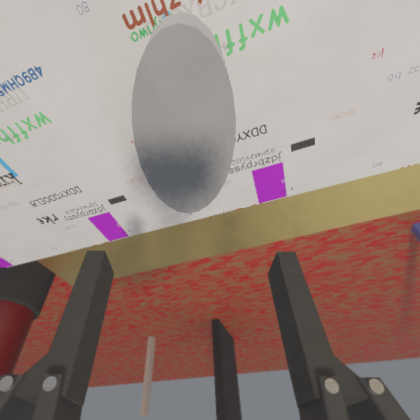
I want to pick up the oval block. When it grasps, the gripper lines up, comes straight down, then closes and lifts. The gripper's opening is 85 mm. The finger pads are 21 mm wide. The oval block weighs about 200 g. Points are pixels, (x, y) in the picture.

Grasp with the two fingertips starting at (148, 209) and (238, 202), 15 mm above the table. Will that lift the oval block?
No
